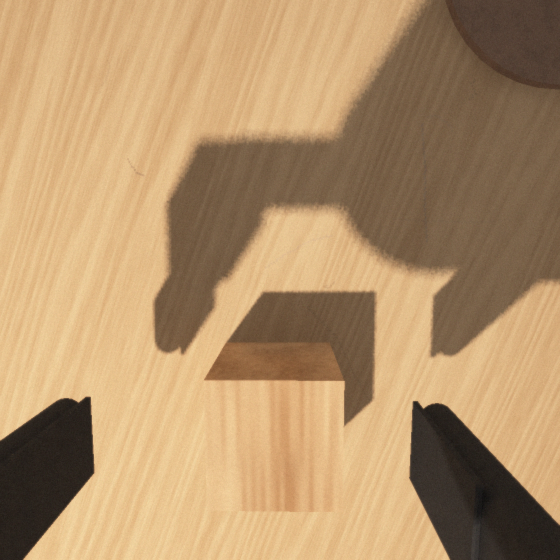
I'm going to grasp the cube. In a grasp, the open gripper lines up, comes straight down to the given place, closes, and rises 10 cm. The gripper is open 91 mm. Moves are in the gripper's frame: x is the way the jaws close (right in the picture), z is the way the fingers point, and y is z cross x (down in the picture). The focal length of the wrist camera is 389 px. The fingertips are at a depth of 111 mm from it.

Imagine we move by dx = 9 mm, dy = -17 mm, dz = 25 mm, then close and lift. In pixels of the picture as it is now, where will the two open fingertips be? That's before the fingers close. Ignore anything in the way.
(152, 351) and (416, 353)

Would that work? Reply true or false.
true

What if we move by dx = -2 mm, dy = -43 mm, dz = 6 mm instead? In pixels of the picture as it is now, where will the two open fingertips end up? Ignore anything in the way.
(90, 285) and (402, 287)

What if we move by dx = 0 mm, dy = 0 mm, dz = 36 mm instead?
(140, 386) and (380, 390)

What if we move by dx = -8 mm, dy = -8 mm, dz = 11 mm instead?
(84, 392) and (373, 396)

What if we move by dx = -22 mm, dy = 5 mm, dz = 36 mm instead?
(82, 398) and (320, 401)
